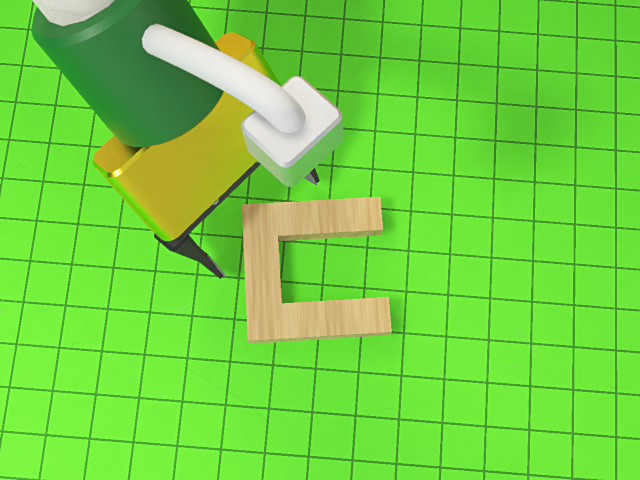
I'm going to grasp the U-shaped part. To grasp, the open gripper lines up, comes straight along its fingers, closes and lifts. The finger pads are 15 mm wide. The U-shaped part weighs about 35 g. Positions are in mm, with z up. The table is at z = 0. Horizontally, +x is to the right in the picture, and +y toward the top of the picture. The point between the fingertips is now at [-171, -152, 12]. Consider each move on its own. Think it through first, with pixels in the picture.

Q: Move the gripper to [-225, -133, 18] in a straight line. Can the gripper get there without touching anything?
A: Path of the gripper's tip: [264, 224] to [174, 190]
Height above the table: 12 mm to 18 mm
Nothing is in the way.
Answer: Yes

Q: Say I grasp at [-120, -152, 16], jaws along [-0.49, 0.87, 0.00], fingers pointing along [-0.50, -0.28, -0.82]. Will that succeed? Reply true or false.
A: Open fingertips: [319, 169] and [382, 277]
Their height above the table: 16 mm
Way in: clear.
The fingers overlap it by 2 mm from their tips.
They meet a corner or a slope.
That's too steep for friction to hold.
Answer: false

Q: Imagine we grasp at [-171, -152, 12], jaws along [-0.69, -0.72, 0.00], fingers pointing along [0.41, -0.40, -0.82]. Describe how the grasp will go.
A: Open fingertips: [219, 269] and [308, 181]
Their height above the table: 12 mm
Way in: clear.
The fingers overlap it by 7 mm from their tips.
They meet a corner or a slope.
That's too steep for friction to hold.
Answer: It slips out of the fingers as they lift.

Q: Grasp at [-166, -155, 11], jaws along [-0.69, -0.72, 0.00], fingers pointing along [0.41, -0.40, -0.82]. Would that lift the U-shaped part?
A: Open fingertips: [227, 274] and [317, 186]
Their height above the table: 11 mm
Way in: clear.
The fingers overlap it by 8 mm from their tips.
They meet a corner or a slope.
That's too steep for friction to hold.
Answer: No.

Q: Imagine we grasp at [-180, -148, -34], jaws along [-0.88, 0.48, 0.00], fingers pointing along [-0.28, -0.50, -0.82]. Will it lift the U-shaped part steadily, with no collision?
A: Open fingertips: [203, 209] and [305, 264]
Their height above the table: -34 mm
Way in: a finger hits the U-shaped part at [339, 199].
Answer: No
